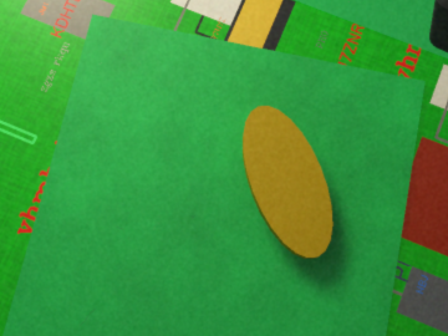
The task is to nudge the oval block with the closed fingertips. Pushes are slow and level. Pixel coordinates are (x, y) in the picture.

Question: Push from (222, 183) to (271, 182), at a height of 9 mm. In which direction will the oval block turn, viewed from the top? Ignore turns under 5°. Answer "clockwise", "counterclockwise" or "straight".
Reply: straight
